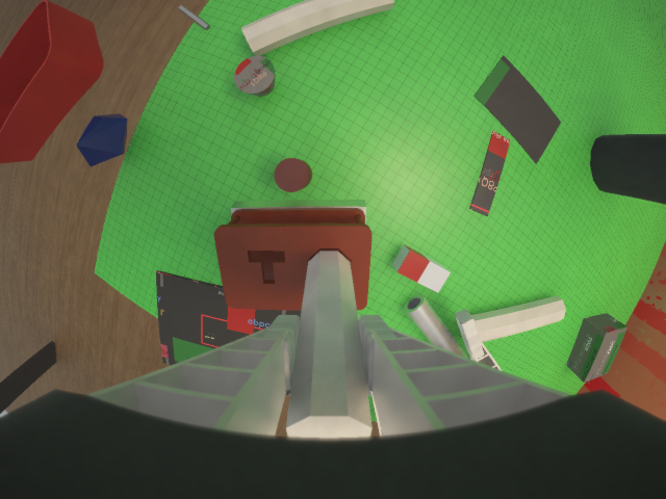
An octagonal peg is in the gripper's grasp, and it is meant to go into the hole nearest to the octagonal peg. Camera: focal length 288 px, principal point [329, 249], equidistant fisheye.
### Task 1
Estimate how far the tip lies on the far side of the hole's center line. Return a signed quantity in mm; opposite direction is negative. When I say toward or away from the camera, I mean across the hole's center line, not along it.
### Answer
0

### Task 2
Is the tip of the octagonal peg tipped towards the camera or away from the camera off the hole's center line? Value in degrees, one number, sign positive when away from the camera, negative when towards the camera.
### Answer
0

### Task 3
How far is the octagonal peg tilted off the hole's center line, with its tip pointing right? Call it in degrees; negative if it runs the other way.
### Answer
0
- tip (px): [329, 269]
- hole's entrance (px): [329, 268]
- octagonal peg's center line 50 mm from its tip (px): [329, 315]
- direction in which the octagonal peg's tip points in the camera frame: [0.00, -0.40, 0.92]
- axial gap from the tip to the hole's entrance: 2 mm
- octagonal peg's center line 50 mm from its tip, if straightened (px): [329, 315]
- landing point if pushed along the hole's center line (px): [329, 268]
